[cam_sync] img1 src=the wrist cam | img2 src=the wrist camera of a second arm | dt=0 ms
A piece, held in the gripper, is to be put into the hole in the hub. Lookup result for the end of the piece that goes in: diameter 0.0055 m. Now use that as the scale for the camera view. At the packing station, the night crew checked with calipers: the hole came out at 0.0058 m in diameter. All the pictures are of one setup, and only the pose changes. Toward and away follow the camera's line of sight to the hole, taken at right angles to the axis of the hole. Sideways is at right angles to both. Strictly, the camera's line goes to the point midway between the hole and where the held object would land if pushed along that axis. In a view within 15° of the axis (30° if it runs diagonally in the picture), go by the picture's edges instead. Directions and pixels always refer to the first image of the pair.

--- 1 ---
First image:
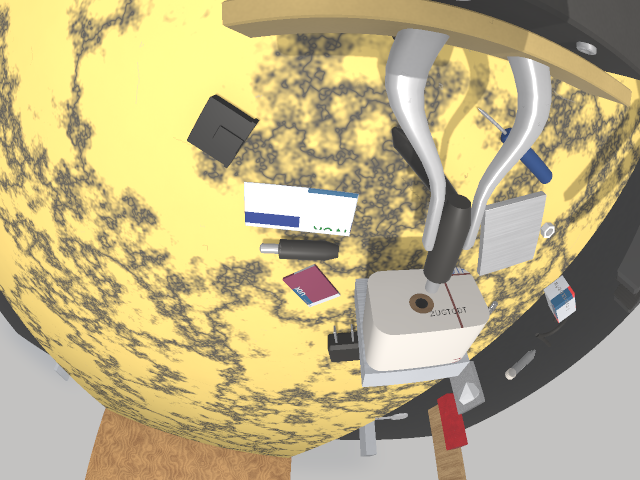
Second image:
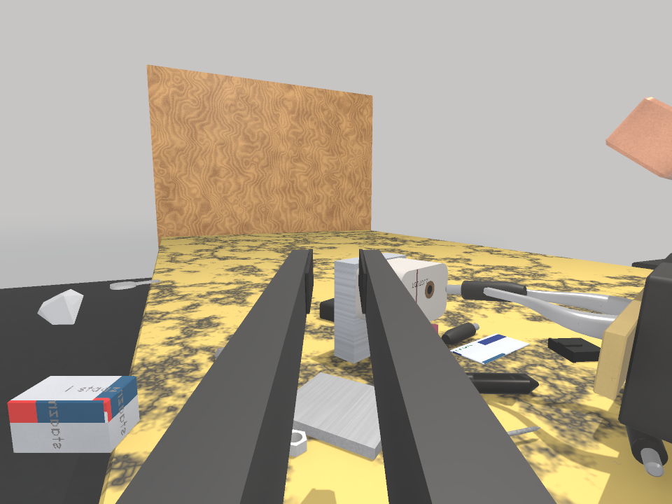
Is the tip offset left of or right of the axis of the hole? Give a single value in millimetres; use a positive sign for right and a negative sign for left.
2

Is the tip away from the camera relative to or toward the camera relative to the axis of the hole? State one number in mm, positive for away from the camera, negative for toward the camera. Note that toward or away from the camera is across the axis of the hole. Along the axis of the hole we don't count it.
-2

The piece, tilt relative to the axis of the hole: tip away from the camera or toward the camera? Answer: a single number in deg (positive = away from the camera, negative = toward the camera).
7.3

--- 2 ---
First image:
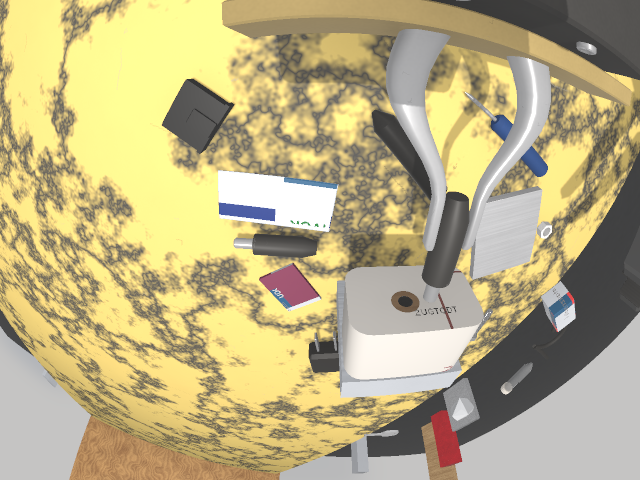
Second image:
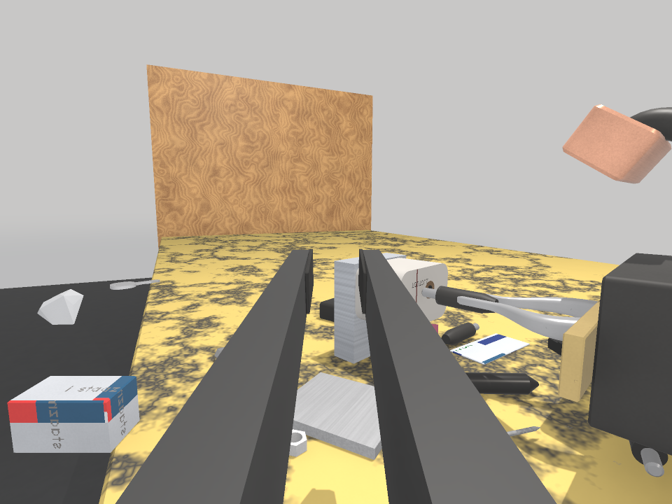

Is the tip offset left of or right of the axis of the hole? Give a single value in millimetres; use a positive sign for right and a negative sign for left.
9

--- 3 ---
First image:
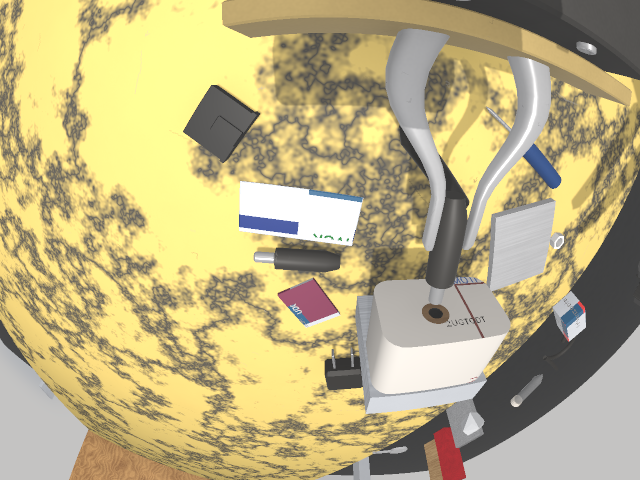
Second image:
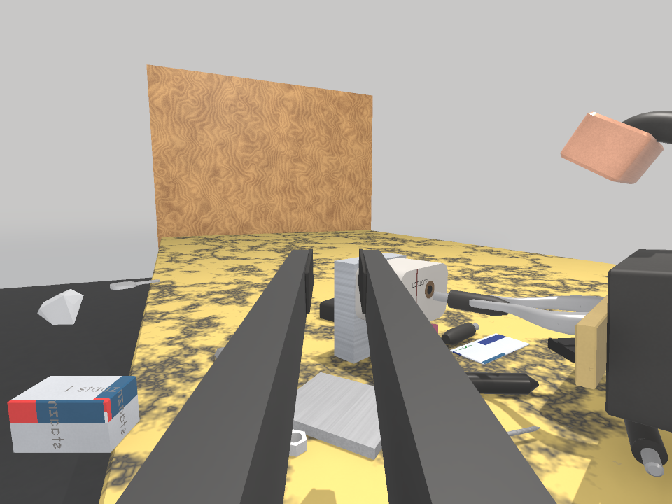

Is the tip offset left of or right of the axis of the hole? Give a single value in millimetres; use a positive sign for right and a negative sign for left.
-2

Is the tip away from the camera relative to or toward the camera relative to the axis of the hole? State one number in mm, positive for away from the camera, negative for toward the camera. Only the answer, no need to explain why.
3

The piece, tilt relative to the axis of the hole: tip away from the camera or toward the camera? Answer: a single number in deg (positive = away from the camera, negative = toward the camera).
2.4

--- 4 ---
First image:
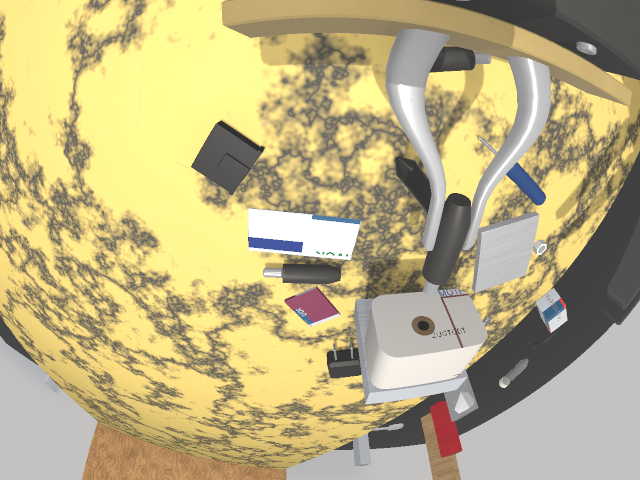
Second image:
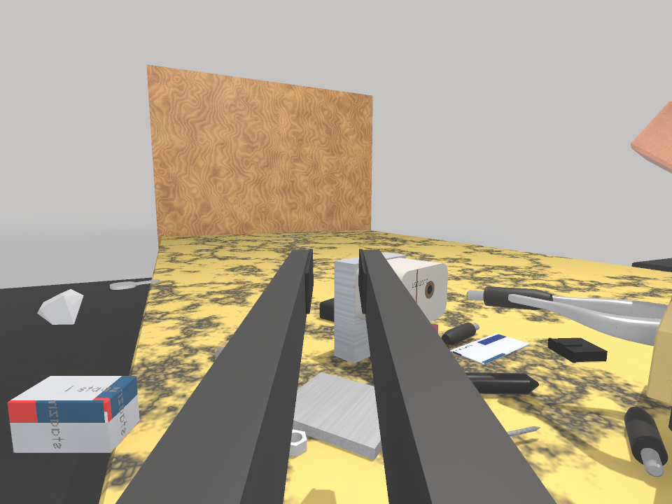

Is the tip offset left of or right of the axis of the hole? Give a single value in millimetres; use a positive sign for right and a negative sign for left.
-3

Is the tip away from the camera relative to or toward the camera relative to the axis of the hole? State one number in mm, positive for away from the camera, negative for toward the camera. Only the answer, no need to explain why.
-2

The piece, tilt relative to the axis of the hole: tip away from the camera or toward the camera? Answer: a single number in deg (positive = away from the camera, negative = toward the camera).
6.0
